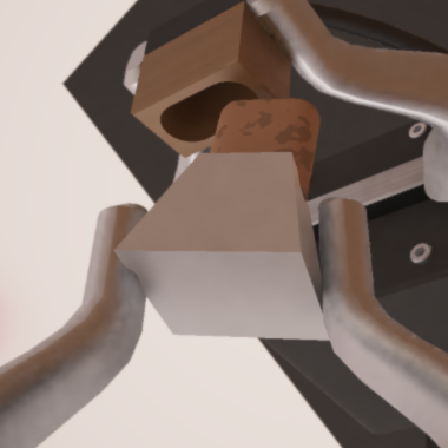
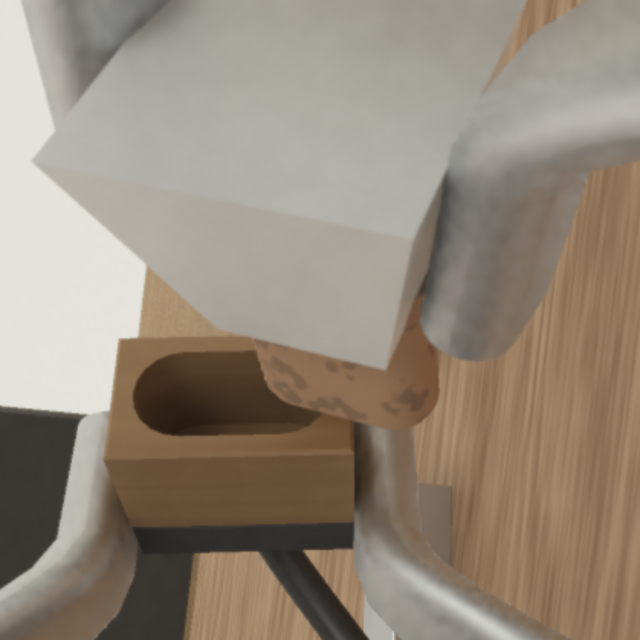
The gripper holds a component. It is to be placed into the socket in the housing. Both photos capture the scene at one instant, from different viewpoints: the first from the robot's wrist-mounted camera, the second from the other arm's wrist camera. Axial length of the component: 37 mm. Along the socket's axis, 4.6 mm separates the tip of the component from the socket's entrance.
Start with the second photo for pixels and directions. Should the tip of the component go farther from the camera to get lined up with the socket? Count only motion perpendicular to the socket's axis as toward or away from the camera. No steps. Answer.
Yes
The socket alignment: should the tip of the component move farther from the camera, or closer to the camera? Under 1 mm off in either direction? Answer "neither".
Farther
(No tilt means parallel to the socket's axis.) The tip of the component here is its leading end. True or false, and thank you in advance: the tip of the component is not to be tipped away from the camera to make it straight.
False
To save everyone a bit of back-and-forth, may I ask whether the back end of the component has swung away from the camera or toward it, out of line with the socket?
Away
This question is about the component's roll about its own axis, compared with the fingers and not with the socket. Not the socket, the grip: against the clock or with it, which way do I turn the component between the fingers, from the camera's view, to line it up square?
with
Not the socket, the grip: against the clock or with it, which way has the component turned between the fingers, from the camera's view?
against
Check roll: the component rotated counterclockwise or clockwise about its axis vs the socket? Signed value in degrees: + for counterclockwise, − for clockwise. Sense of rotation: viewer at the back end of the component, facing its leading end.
-23
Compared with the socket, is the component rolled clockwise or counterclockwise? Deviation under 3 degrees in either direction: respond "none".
Clockwise
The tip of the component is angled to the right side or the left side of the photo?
It is angled to the right side.
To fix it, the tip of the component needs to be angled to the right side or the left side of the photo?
It needs to be angled to the left side.
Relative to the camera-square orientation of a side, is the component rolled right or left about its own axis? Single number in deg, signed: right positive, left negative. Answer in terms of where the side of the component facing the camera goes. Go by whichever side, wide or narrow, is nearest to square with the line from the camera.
-30
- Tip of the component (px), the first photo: (270, 114)
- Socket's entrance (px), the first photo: (209, 113)
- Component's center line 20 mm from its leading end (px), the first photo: (250, 205)
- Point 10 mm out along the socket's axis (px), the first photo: (203, 153)
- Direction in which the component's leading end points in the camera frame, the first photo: [0.12, -0.80, 0.58]
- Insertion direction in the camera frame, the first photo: [0.01, -0.79, 0.61]
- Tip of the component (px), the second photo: (351, 386)
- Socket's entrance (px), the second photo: (231, 391)
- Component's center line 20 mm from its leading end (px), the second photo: (324, 245)
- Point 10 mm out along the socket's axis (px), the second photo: (221, 334)
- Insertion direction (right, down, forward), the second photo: [-0.01, 0.54, 0.84]
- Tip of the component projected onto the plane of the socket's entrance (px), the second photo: (351, 411)
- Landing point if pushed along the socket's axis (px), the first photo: (272, 96)
